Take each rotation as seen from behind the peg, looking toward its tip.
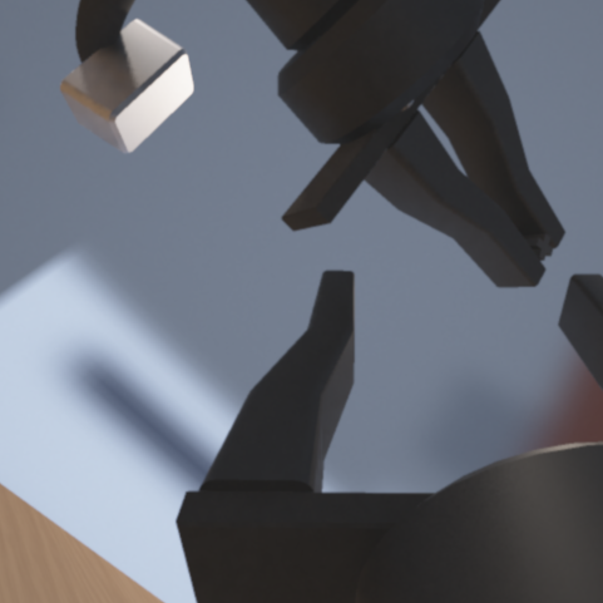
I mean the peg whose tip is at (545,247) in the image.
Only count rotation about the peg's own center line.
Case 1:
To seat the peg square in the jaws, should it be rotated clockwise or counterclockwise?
Counterclockwise
